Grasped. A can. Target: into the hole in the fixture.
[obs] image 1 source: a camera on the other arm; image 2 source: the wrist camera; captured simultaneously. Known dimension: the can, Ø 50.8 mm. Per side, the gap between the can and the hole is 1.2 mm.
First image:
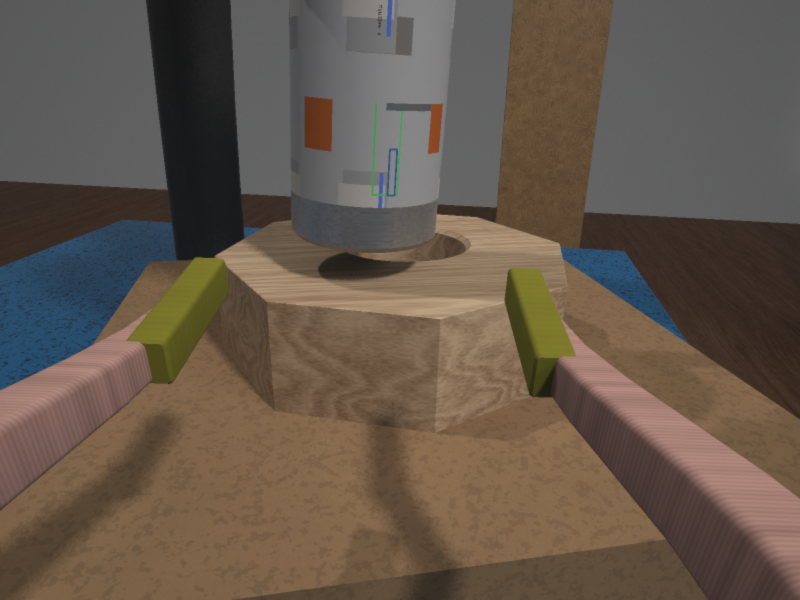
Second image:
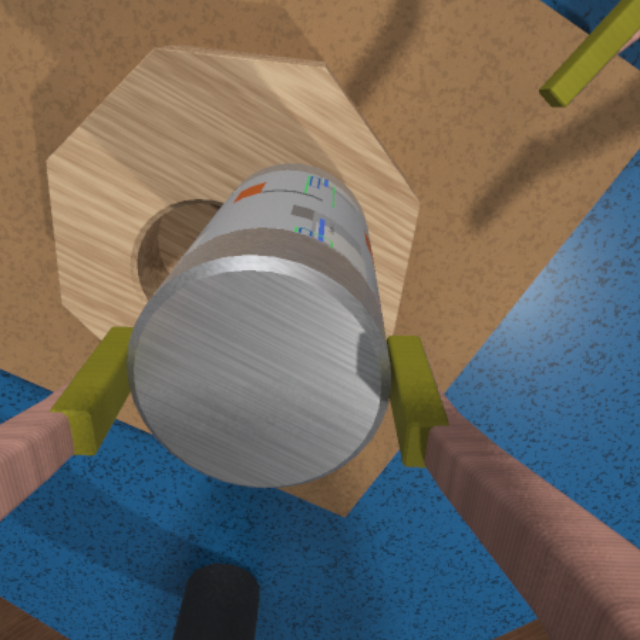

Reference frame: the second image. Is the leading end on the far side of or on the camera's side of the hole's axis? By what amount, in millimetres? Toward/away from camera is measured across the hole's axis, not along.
Camera's side, 28.1 mm
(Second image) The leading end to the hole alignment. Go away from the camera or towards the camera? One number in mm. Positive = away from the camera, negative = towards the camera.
28.1
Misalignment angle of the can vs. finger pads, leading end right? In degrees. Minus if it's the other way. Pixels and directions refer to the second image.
2
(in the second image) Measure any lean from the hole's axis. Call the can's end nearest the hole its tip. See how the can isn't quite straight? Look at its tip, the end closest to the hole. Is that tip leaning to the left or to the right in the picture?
Right
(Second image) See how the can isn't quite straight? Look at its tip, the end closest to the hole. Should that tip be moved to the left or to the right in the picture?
Left
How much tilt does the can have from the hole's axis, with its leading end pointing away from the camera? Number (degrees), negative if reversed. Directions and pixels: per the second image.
1
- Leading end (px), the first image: (363, 232)
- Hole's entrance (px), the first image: (402, 240)
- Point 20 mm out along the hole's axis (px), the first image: (403, 193)
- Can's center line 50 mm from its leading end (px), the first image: (369, 83)
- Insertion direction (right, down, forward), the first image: [-0.02, 0.93, 0.37]
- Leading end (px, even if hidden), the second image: (293, 240)
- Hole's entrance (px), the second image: (206, 276)
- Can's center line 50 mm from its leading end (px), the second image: (280, 292)
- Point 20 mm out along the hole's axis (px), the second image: (196, 297)
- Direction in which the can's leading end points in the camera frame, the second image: [0.06, -0.47, 0.88]
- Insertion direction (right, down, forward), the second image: [0.03, -0.50, 0.86]
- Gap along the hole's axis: 12.6 mm
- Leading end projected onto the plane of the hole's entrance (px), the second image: (294, 229)
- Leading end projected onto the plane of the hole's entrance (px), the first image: (363, 266)
